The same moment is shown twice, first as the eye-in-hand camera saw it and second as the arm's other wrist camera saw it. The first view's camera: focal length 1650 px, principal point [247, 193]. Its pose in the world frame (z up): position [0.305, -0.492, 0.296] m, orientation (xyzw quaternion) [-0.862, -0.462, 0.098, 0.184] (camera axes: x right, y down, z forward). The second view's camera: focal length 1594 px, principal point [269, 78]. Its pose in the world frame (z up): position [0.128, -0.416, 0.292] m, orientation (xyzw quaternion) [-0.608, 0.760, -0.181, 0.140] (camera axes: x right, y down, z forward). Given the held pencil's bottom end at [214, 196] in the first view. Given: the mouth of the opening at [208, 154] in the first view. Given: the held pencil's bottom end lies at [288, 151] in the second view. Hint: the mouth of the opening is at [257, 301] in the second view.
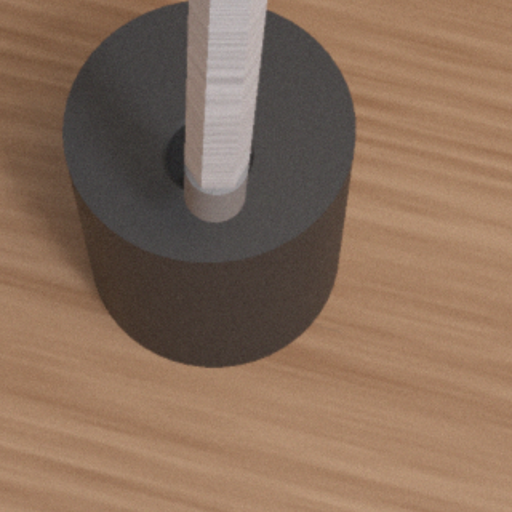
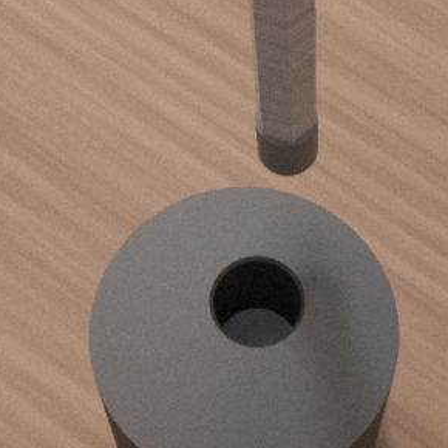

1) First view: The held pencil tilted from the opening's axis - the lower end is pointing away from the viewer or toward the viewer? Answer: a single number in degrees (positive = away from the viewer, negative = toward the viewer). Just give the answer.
1

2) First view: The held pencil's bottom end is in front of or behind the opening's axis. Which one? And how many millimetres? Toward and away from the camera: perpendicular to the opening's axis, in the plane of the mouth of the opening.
In front, 16.9 mm

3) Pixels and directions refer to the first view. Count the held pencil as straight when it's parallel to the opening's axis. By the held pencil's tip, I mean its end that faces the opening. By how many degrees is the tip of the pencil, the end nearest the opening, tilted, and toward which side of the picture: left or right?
2° to the left

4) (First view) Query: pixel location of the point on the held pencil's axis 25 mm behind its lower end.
[219, 123]

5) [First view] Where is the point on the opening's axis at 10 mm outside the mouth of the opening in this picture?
[206, 127]

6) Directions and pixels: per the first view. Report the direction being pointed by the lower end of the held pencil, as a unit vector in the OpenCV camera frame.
[-0.05, 0.39, 0.92]

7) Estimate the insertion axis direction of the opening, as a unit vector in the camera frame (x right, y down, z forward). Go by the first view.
[0.00, 0.41, 0.91]

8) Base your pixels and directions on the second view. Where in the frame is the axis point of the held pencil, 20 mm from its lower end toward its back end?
[285, 89]

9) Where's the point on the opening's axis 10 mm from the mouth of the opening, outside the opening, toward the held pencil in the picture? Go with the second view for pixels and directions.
[257, 279]

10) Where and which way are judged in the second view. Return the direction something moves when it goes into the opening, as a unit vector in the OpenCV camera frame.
[-0.01, 0.45, 0.90]

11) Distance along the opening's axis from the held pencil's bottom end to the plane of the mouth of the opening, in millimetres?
21.1 mm

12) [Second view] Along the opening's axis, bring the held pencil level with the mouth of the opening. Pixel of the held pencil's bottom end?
[285, 204]

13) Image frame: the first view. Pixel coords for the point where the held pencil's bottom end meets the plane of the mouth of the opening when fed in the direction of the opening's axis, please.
[216, 250]

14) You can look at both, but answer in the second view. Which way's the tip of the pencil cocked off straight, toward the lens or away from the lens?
Toward

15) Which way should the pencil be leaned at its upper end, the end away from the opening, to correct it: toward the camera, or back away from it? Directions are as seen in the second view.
Toward the camera
